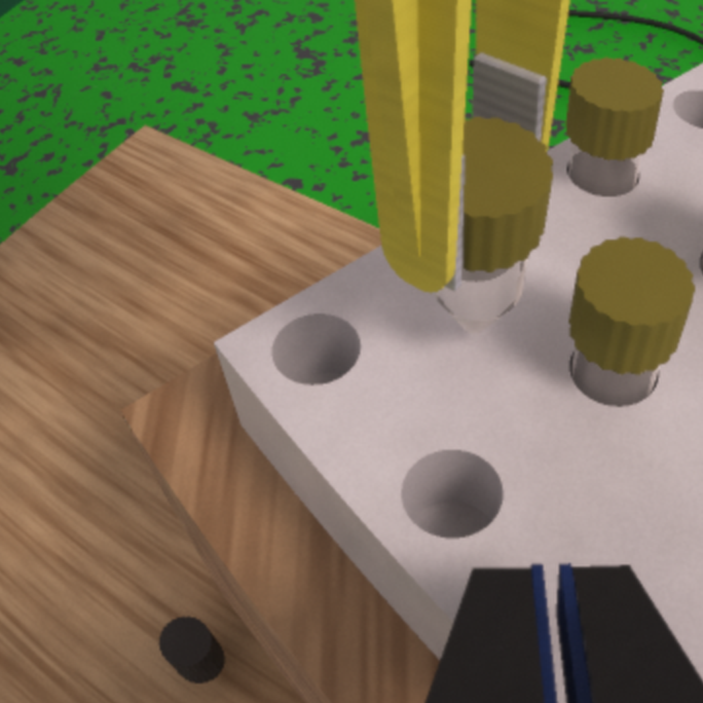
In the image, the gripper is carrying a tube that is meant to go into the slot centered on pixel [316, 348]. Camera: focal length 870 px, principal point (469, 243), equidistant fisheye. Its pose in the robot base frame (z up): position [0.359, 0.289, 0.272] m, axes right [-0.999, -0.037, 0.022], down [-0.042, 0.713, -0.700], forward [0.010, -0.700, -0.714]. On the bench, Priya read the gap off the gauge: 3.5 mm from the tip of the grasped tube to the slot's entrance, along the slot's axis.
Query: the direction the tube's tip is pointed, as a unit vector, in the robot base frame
[0.02, -0.13, -0.99]

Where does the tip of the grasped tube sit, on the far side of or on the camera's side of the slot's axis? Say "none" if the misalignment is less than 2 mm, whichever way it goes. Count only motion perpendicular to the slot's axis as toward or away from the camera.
none

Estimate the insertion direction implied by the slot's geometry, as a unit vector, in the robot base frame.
[0.00, 0.00, -1.00]

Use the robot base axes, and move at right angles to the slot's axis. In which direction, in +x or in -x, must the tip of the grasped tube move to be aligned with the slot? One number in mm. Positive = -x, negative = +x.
-30.6

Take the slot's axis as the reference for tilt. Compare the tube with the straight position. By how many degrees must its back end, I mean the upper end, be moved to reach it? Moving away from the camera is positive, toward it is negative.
+8°

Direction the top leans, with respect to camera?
Toward the camera.

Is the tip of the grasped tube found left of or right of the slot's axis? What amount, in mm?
right, 31.0 mm

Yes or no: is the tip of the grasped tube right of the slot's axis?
yes

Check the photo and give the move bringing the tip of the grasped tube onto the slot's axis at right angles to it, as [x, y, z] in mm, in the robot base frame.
[30.6, 4.9, 0.0]
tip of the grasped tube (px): (474, 325)
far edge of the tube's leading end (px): (473, 316)
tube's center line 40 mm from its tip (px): (483, 190)
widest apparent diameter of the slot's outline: 89 px
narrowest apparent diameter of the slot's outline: 70 px
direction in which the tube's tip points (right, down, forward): [-0.03, 0.60, 0.80]
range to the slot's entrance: 17.1 cm
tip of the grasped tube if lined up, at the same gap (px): (314, 337)
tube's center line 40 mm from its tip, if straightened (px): (480, 167)
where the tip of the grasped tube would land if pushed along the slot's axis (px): (473, 336)
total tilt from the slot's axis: 8 degrees
